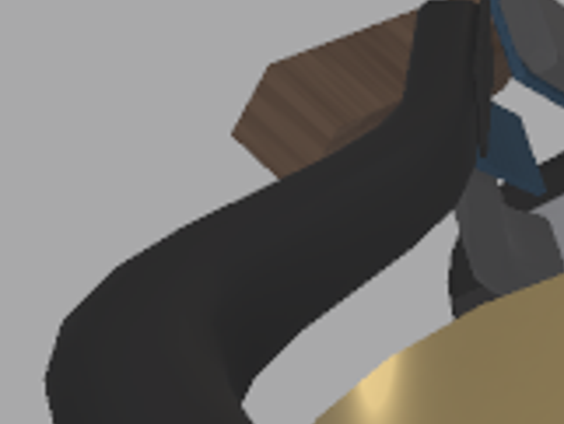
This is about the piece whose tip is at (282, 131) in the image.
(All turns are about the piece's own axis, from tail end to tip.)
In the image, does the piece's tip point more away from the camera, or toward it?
Toward
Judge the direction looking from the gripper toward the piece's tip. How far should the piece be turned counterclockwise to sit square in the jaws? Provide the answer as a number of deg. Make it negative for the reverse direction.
24.5
